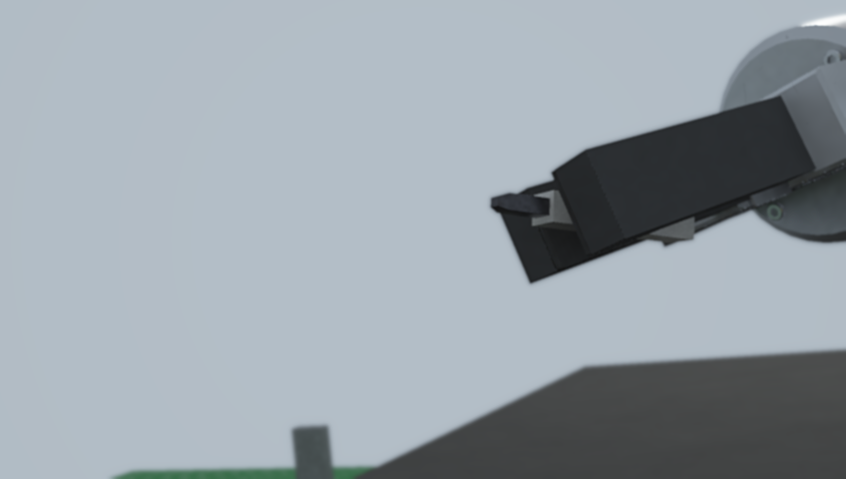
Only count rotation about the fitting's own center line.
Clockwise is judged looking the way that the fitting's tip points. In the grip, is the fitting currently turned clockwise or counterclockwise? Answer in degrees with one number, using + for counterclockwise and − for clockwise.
12
